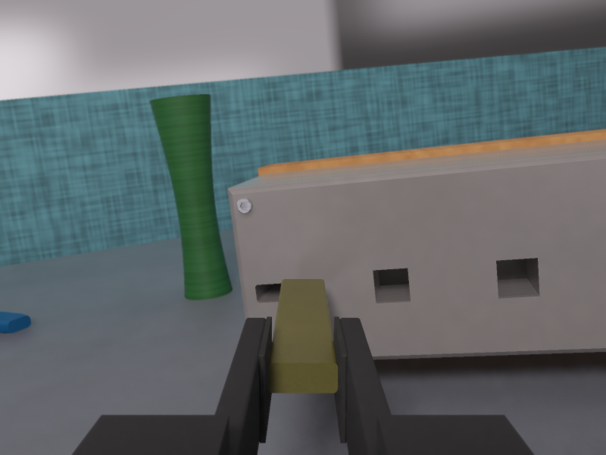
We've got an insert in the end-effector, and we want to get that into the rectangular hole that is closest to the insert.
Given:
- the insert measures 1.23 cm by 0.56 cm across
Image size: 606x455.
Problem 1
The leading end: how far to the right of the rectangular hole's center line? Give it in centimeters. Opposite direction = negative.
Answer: 1.06
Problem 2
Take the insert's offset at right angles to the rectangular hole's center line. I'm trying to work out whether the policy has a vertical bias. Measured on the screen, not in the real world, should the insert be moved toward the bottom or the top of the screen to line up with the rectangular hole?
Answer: Bottom
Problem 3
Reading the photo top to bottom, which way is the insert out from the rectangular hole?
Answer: Toward the top
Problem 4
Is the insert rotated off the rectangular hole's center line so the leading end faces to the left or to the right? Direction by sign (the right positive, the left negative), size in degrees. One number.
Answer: -11
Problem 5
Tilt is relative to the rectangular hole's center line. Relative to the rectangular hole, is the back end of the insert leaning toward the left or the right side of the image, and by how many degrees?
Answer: Toward the right side, 11 degrees
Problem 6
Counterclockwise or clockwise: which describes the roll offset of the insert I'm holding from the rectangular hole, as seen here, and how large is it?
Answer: Clockwise, 6°.
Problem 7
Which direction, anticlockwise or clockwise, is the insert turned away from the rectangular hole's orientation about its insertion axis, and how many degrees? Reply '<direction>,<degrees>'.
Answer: clockwise,6
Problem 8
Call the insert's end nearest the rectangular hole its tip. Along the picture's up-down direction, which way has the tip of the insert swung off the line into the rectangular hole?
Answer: Downward
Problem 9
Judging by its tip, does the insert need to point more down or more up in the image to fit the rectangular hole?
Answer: up
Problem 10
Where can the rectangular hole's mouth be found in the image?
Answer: (275, 292)
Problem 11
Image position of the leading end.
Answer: (302, 288)
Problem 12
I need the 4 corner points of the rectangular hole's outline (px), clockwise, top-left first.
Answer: (254, 284), (294, 282), (296, 300), (257, 303)
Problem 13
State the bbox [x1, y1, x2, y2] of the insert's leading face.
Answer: [281, 279, 324, 298]
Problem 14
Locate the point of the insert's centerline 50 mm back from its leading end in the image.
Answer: (302, 348)
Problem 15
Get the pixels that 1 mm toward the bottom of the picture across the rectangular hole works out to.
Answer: 3.1
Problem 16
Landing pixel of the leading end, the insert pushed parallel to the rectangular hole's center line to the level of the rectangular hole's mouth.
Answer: (309, 278)
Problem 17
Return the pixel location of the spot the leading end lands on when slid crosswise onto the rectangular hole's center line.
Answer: (267, 303)
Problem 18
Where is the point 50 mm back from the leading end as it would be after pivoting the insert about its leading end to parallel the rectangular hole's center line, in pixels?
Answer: (257, 358)
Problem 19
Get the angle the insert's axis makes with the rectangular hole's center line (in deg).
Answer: 11°
